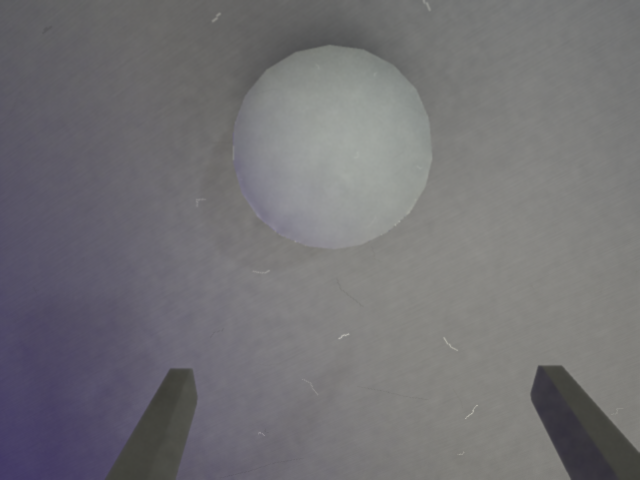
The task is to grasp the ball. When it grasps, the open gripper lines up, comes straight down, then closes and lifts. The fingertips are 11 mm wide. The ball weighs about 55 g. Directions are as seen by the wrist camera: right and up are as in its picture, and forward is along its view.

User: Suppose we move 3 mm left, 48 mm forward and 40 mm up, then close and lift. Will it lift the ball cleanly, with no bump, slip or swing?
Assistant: No

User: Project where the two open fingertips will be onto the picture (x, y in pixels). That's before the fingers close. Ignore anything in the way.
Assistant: (224, 219) and (457, 217)

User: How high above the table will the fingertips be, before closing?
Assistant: 16 mm

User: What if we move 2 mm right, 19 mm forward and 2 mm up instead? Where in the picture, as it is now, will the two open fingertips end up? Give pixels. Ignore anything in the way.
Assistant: (219, 352) and (506, 350)

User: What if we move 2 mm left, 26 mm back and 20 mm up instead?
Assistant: (138, 317) and (591, 313)

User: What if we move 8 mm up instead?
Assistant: (195, 348) and (534, 345)
